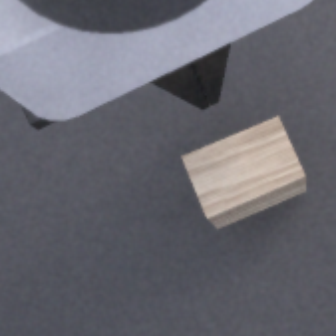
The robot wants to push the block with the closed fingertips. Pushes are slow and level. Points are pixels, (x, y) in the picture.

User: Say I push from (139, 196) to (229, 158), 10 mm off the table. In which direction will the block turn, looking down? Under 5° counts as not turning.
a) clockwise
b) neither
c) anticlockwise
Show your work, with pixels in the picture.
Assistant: In the picture, it goes mostly right.
The center of mass is at (247, 174).
The push's line passes above the center of mass.
Pushing right, above the center of mass, turns it clockwise.
Answer: a
